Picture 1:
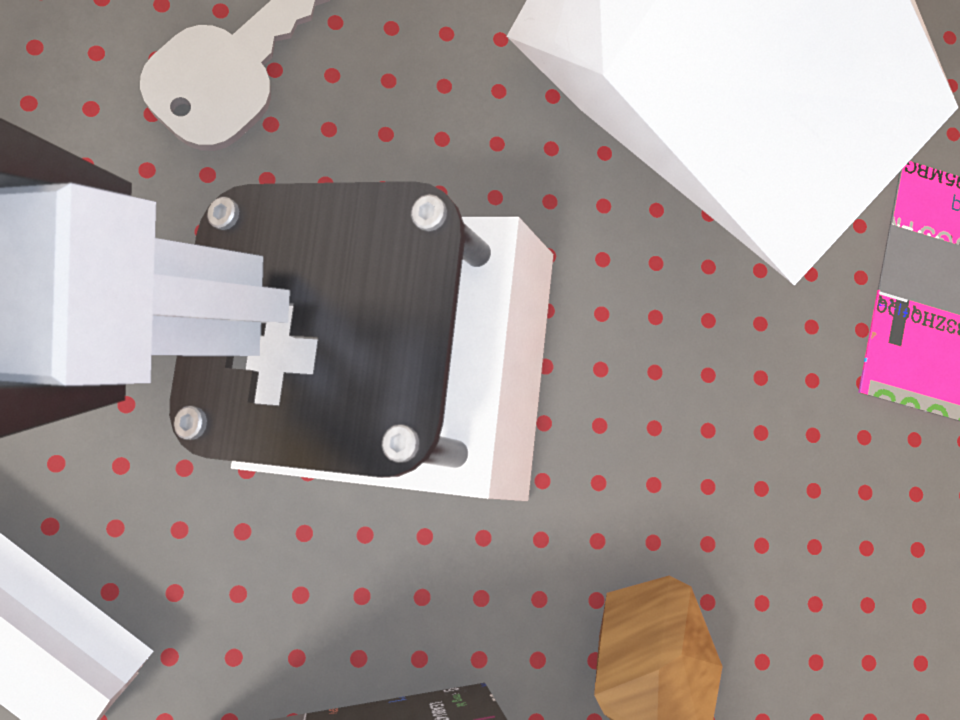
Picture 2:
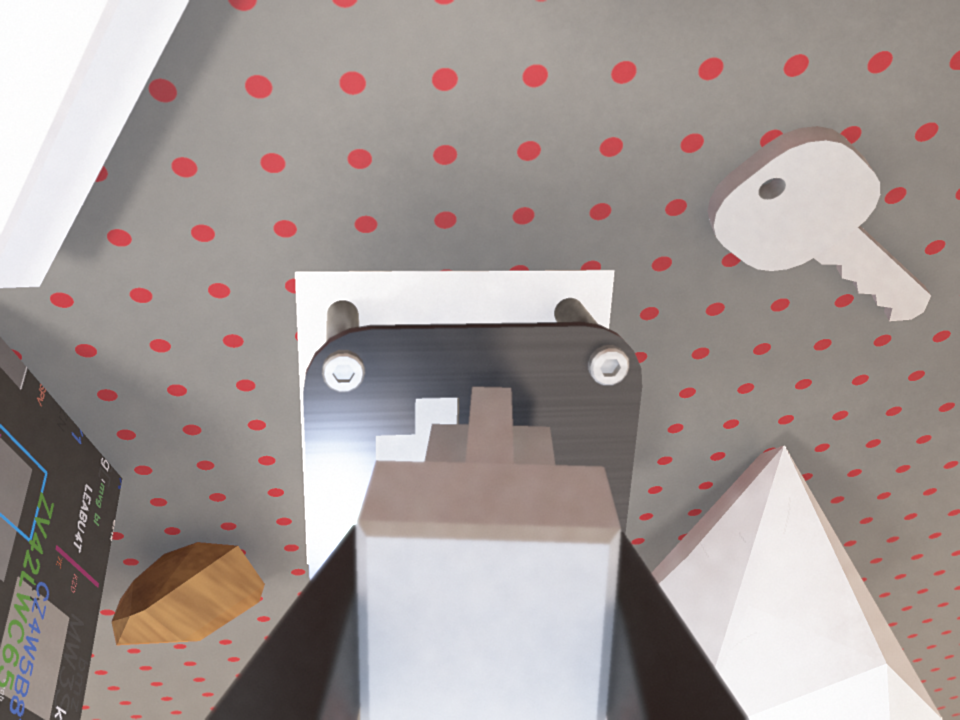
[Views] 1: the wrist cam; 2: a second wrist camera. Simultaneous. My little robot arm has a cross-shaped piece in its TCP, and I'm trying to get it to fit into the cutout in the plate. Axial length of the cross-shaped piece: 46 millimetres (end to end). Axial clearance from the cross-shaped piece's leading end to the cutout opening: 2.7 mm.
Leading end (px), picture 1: (251, 306)
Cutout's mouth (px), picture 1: (270, 352)
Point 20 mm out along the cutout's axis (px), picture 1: (192, 328)
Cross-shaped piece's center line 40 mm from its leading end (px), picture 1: (37, 287)
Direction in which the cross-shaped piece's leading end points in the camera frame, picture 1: [0.42, 0.00, 0.91]
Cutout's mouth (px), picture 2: (436, 453)
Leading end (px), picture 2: (490, 440)
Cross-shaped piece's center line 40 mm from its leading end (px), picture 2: (485, 605)
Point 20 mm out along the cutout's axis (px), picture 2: (453, 531)
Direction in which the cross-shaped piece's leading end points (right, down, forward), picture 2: [0.02, -0.30, 0.95]
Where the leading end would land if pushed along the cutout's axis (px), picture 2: (487, 431)
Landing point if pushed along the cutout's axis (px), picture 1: (260, 309)

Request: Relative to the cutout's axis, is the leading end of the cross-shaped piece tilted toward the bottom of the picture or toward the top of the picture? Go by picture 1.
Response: Up

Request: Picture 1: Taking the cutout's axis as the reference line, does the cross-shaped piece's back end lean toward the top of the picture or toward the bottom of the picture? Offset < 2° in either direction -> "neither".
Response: Down

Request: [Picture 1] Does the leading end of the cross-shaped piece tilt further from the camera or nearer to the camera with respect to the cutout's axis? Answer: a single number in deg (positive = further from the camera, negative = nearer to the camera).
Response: -2

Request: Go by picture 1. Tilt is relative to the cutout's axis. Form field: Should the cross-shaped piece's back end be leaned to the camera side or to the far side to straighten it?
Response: The back end should be leaned 2° to the camera side.

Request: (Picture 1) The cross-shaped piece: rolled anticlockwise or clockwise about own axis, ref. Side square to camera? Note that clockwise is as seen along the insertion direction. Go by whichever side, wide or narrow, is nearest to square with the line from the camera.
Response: Anticlockwise

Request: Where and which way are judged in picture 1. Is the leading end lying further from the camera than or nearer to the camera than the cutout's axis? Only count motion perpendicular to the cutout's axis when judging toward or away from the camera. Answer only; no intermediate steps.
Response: Further
